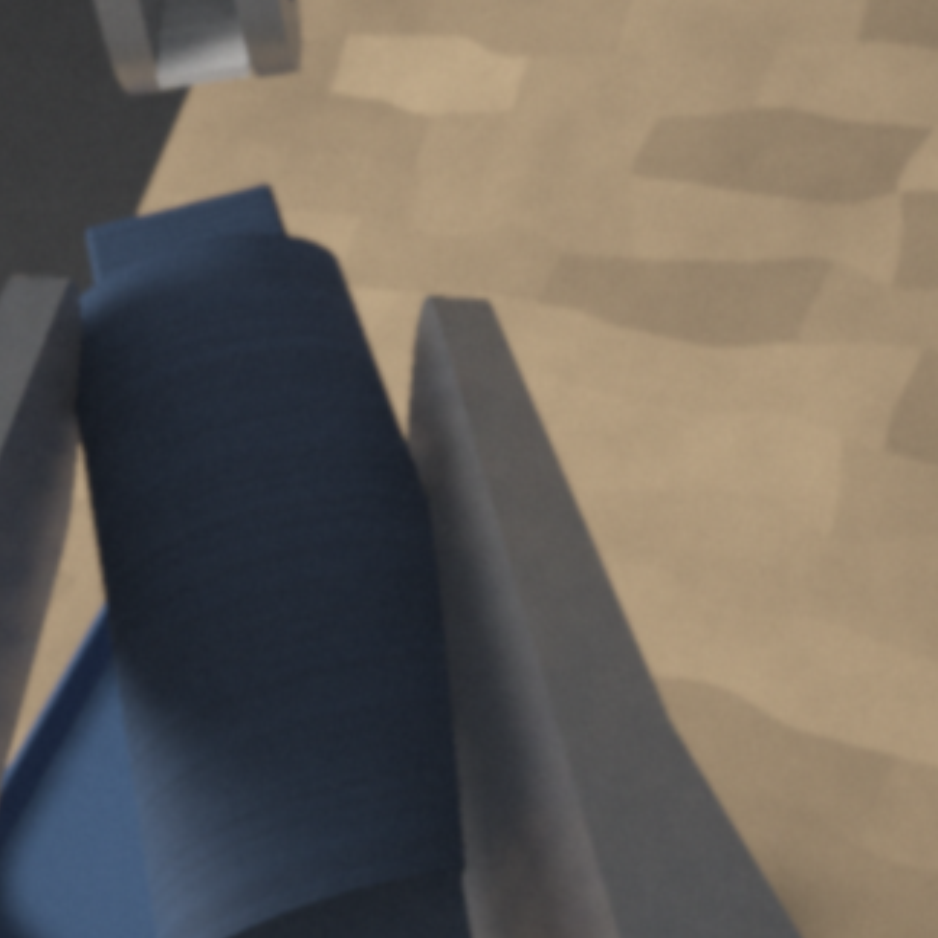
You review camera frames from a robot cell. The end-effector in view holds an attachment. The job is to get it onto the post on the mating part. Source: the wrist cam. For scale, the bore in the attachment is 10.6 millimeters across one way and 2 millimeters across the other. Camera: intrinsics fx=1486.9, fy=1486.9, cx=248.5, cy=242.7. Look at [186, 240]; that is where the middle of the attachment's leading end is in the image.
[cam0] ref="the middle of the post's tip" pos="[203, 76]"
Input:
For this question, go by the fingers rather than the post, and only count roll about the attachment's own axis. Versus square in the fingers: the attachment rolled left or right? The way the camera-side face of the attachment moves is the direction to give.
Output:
Left

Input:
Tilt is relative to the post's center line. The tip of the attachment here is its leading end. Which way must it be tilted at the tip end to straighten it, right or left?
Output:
right

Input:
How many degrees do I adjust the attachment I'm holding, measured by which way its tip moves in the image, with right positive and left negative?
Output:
12°

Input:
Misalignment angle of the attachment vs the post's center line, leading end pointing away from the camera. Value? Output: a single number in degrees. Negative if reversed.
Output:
6

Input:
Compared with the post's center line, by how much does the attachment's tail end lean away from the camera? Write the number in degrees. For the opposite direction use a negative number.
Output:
-6

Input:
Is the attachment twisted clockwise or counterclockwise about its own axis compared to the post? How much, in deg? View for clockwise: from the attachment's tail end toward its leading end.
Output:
Clockwise, 2 degrees

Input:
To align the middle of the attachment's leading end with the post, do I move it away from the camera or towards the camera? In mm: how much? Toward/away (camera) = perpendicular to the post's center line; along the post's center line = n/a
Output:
Away, 1.4 mm

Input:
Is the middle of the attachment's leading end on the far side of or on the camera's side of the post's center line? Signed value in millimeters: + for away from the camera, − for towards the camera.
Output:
-1.4
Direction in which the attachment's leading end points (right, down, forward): [-0.20, -0.64, 0.74]
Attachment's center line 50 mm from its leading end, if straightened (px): [155, 721]
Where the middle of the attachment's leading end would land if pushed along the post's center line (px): [198, 66]
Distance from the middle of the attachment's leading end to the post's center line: 1.5 mm
